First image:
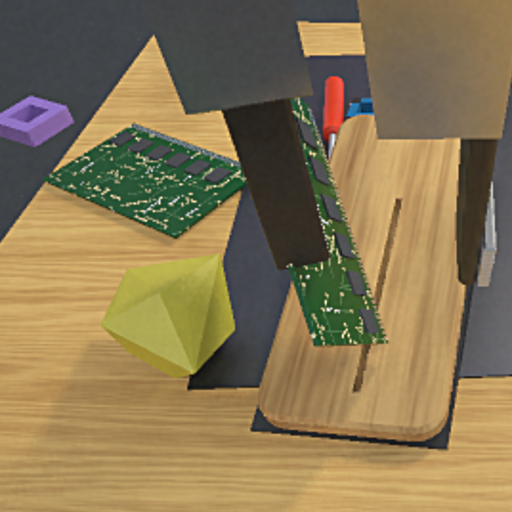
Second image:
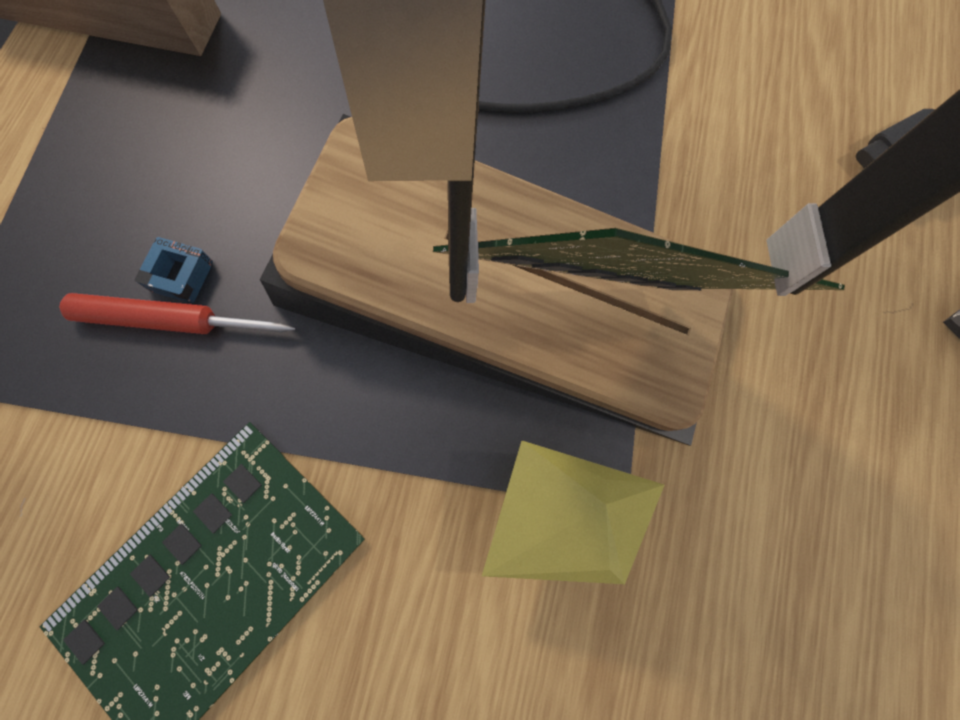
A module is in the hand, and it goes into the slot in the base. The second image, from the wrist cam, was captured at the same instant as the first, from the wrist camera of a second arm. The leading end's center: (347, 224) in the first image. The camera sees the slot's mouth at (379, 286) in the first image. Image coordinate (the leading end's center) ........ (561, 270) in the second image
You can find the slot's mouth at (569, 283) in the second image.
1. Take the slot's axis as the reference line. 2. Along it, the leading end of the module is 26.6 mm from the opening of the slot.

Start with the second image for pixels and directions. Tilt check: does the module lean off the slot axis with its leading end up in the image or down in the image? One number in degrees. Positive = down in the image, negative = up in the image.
-17
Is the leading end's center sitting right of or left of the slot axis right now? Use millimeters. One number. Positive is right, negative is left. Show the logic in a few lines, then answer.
Leading end at (561, 270), slot at (569, 283)
Gap along the axis ≈ 26.6 mm
Pushed straight in, it lands at (540, 298)
Its miss has a component of 29.9 px left
Scale that way ≈ 2.69 px/mm
Offset = 29.9 / 2.69 = 11.1 mm
=> -11.1
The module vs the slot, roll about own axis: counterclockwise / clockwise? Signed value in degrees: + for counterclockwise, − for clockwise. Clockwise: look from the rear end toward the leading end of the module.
22
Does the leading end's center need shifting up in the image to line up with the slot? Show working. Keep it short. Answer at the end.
Leading end at (561, 270), slot at (569, 283)
Gap along the axis ≈ 26.6 mm
Pushed straight in, it lands at (540, 298)
Its miss has a component of 16.7 px down in the image
Scale that way ≈ 2.62 px/mm
Offset = 16.7 / 2.62 = 6.4 mm
=> yes
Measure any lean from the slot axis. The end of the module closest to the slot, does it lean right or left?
It leans left.
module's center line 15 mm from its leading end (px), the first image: (331, 217)
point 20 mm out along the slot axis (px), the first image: (371, 255)
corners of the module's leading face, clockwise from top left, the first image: (308, 114), (312, 112), (387, 336), (383, 338)
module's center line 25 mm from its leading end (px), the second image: (625, 269)
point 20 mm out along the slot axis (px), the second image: (587, 261)
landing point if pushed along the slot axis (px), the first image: (359, 268)
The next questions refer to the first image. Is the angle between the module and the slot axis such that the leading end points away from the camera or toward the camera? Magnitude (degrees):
28° away
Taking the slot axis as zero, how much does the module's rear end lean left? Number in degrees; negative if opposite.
18
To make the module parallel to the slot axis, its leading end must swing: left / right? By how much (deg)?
18° left
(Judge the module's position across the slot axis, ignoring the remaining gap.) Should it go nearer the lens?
Yes
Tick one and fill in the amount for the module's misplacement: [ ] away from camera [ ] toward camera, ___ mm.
Away from camera, 11.4 mm
